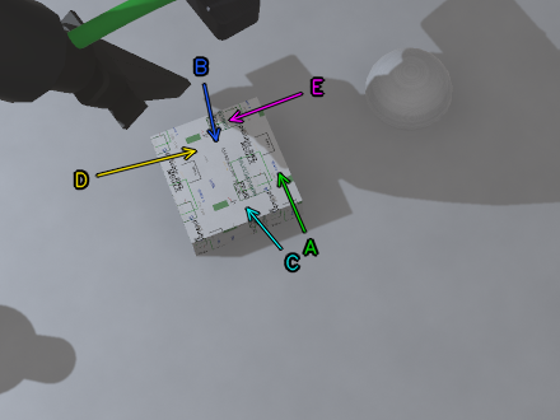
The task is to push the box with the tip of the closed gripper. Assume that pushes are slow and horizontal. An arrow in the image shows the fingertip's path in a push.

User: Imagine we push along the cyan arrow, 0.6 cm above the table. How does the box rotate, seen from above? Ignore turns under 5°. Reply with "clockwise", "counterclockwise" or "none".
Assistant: none
